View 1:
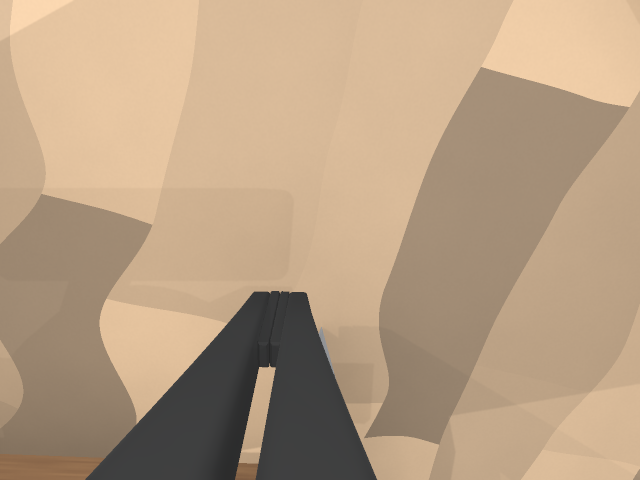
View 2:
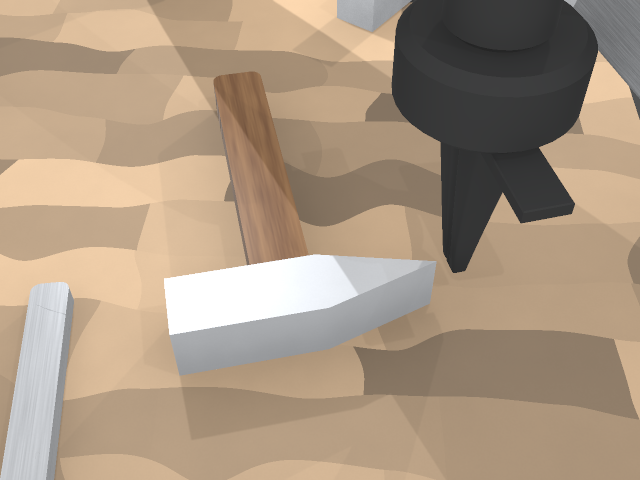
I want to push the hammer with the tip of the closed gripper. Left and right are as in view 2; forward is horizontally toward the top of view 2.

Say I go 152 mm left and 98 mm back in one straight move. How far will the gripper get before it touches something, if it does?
About 10 mm
